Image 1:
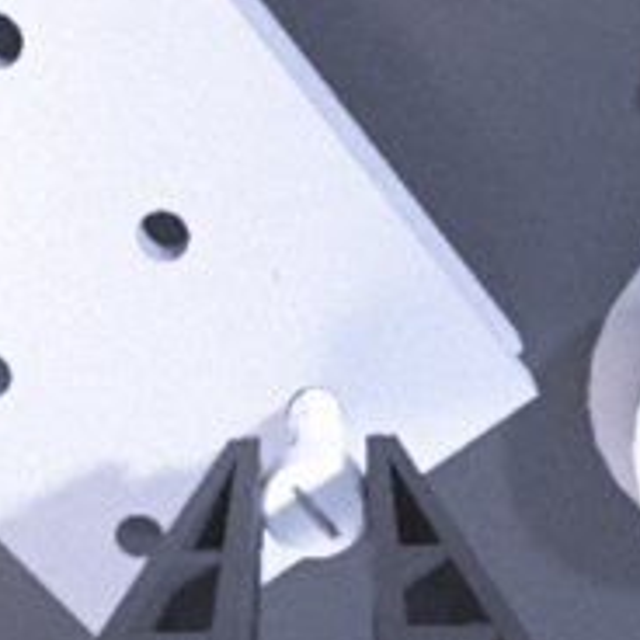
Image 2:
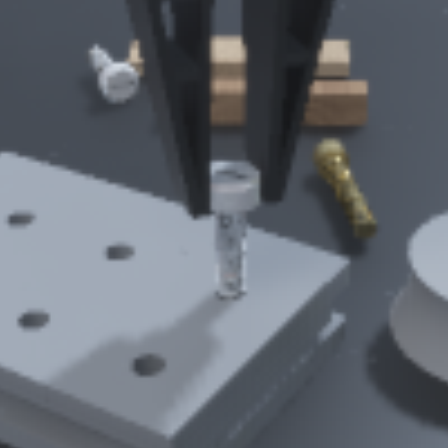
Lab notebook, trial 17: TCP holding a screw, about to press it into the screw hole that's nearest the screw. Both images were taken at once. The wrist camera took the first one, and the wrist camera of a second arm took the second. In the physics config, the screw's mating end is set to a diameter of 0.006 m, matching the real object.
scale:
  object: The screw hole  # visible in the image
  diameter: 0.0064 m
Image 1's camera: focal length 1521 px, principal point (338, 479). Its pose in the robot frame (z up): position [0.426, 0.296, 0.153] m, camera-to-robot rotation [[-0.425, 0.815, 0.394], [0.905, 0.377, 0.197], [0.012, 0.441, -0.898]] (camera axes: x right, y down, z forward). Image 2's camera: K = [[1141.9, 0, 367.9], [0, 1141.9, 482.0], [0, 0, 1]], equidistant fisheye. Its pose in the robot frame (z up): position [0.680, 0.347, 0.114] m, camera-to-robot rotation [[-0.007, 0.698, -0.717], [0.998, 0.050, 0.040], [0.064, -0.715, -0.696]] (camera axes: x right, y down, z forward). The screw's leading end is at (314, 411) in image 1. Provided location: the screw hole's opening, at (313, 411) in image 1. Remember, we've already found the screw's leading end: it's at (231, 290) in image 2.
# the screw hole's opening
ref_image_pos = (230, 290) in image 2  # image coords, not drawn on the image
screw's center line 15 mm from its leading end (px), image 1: (314, 465)
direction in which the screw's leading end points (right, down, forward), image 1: [-0.01, -0.44, 0.90]
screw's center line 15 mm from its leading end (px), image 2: (230, 226)
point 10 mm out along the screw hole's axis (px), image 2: (229, 248)
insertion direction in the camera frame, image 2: [-0.06, 0.71, 0.70]
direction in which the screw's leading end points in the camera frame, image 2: [-0.06, 0.71, 0.70]
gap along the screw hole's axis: 0 mm
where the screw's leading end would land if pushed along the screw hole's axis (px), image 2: (231, 290)
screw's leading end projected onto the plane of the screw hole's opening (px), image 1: (314, 411)
